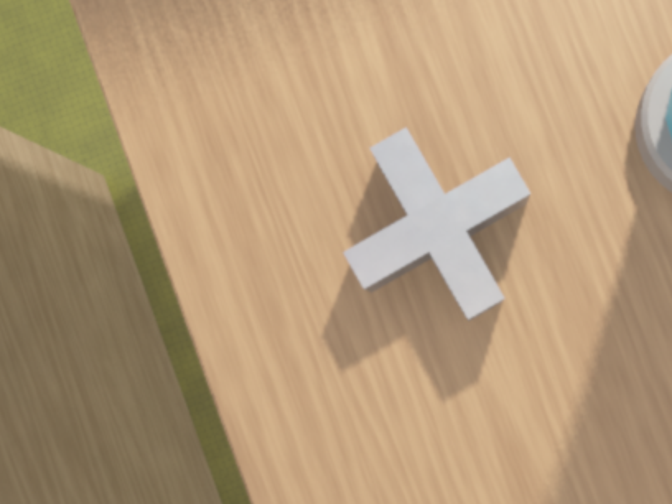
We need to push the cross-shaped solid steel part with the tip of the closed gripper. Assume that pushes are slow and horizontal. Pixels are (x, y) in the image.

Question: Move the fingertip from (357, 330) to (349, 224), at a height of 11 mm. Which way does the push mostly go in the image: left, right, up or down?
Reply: up

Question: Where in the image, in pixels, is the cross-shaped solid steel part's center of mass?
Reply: (438, 227)

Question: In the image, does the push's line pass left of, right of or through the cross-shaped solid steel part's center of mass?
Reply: Left of it

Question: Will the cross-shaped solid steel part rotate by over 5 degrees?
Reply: Yes
